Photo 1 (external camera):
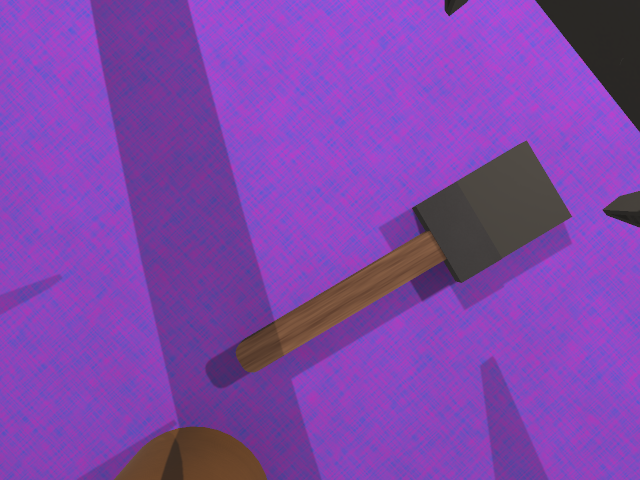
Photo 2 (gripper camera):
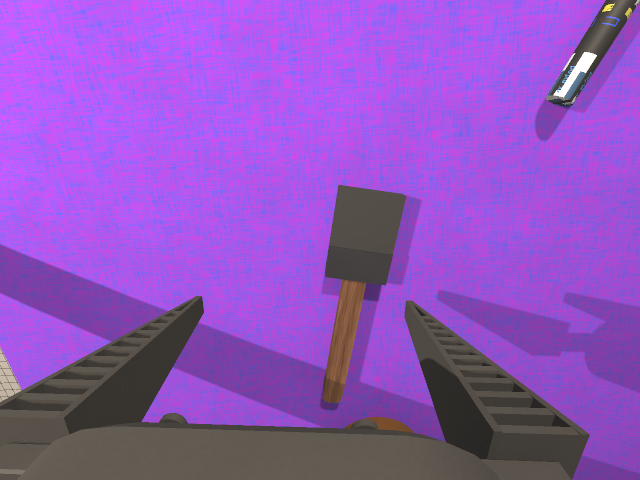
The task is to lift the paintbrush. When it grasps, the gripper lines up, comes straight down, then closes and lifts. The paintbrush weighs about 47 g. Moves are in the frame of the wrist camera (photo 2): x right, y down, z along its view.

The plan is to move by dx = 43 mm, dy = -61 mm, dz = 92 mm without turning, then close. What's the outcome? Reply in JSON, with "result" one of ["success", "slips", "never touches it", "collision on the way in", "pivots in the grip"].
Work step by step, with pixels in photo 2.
Open fingertips: (310, 194) and (427, 195)
Their height above the table: 6 mm
Way in: clear.
The fingers overlap it by 6 mm from their tips.
Width at the pads: 49 mm
Once gripped, the pads press on it head-on.
Weight: about 47 g
Center of mass: (353, 283), 73 mm horizontally from the middle of where it's gripped
The pads can hold that.
Answer: {"result": "success"}
